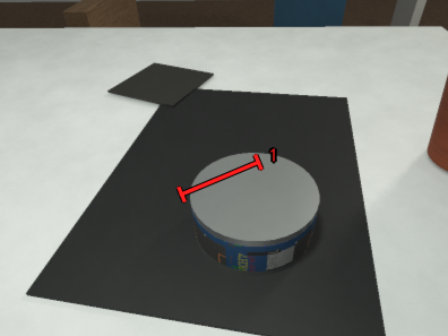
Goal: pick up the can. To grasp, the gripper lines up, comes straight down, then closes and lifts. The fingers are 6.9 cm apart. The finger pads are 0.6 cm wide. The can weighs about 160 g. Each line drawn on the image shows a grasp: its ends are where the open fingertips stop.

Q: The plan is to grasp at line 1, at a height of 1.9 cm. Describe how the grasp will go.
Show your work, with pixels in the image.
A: Open fingertips: (181, 194) and (258, 162)
Way in: clear.
The fingers overlap it by 1.6 cm from their tips.
They only catch its edge, so the first finger pushes it aside.
Answer: A finger catches its edge, and pushes it aside.
